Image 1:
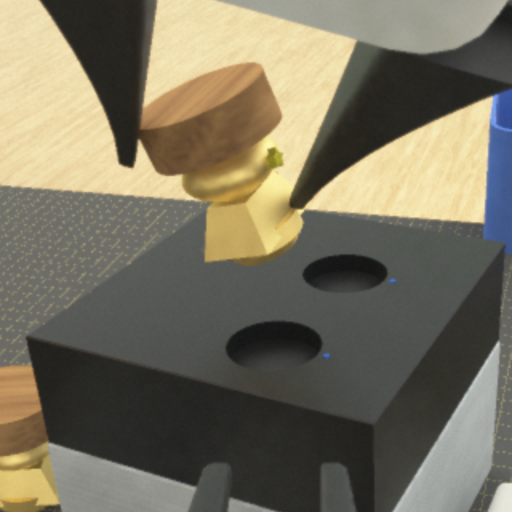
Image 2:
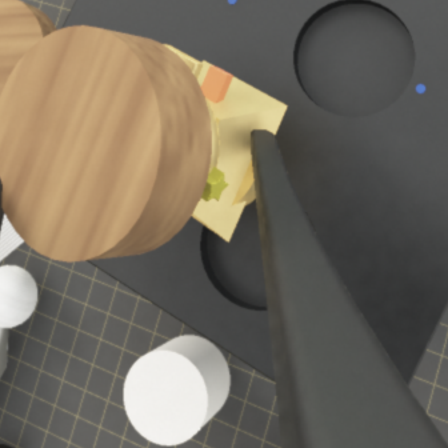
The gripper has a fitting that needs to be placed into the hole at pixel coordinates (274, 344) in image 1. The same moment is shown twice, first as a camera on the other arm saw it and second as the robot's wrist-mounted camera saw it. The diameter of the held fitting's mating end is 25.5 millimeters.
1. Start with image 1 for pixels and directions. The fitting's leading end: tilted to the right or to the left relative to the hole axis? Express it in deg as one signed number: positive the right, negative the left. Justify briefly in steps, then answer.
Leading end at (267, 248)
30 mm back along its center line: (226, 158)
If it were straight, that would be at (261, 151)
The difference has a component of 35.1 px to the left
At about 3.57 px/mm, that's 35.1 / 3.57 = 9.8 mm
Its tail end leans asin(9.8 / 30) = 19° that way, so its leading end points to the right
Answer: 19
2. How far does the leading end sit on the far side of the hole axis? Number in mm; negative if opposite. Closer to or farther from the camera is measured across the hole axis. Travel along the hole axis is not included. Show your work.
Image 1: leading end at (267, 248), hole at (274, 344)
Image 2: leading end at (232, 149), hole at (258, 247)
Let g be the gap along the axis, d the offset away from image 1's camera, and s the offset to the right in image 1
s ≈ 0.1 mm
In image 1 it looks 28.7 mm out along the axis: 0.86 g + 0.52 d = 28.7
In image 2 it looks -20.6 mm across the axis (down is positive): -0.96 d + 0.29 s = -20.6
Solving: g = 20.4 mm, d = 21.5 mm
Answer: 21.5
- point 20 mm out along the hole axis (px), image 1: (269, 283)
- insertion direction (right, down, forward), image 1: [0.03, 0.86, 0.51]
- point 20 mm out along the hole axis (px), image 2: (237, 254)
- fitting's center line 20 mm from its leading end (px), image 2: (176, 146)
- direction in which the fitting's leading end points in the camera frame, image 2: [0.60, 0.15, 0.78]
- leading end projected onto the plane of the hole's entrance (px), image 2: (253, 152)
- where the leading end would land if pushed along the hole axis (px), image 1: (271, 308)
